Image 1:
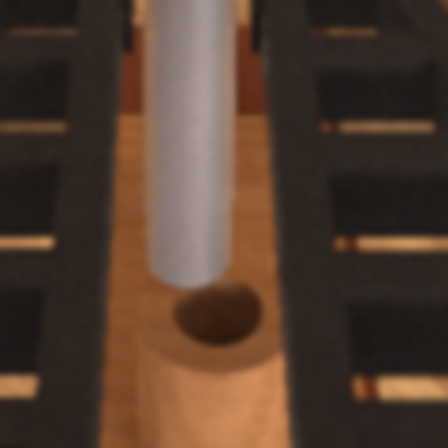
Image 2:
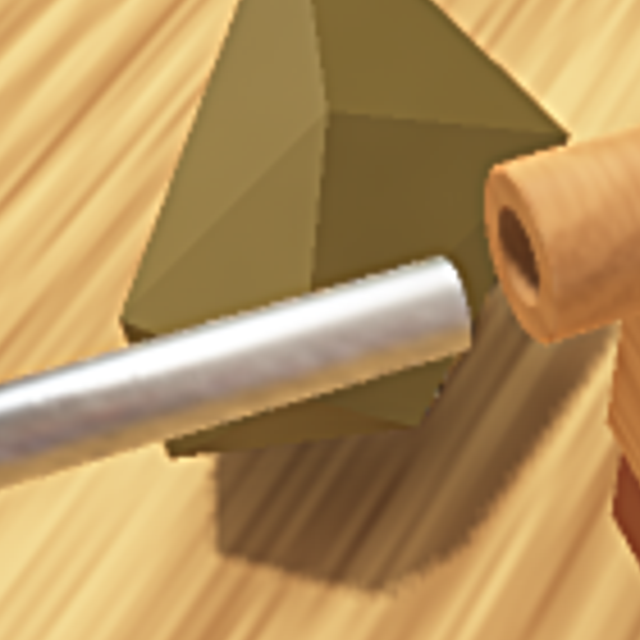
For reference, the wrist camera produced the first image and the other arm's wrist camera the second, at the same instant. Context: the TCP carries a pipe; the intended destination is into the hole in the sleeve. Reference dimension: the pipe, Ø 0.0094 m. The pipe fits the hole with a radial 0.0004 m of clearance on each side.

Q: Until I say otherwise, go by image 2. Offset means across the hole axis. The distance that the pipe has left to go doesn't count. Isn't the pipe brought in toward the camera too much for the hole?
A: Yes
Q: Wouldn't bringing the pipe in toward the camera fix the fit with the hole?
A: No
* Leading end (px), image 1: (188, 253)
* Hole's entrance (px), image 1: (217, 310)
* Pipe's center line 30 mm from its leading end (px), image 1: (189, 27)
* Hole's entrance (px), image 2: (518, 256)
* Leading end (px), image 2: (453, 303)
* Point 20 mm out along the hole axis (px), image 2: (327, 315)
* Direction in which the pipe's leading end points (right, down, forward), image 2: [0.93, -0.30, 0.20]
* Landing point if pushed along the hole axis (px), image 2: (532, 278)
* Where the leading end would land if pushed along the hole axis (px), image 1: (188, 311)
